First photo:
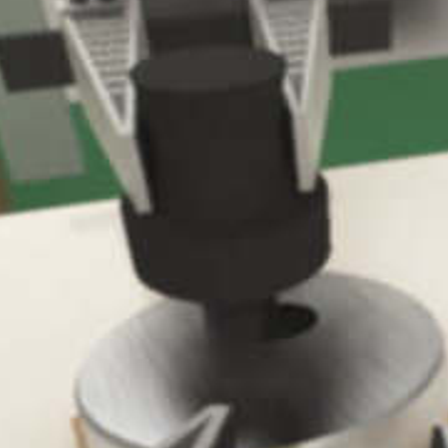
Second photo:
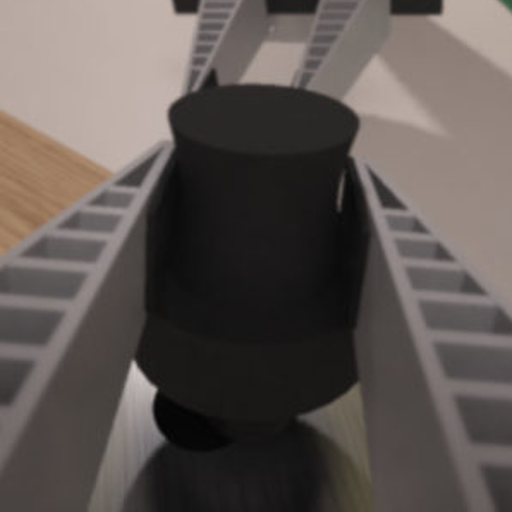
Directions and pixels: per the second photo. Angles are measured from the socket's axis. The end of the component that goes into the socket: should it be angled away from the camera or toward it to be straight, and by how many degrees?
Away from the camera, 7°
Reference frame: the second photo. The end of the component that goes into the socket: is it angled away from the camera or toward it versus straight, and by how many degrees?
Toward the camera, 7°
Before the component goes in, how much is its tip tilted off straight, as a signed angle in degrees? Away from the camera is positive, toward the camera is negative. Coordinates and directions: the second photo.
-7°
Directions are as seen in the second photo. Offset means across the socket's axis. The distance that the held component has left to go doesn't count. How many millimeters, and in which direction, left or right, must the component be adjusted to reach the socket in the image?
9.2 mm, left
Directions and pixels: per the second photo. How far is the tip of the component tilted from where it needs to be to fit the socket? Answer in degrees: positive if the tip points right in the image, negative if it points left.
+2°
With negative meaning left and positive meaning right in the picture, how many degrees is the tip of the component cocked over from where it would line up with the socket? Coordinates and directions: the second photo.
2°
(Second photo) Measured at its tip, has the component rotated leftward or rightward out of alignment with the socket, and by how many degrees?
Rightward, 2°
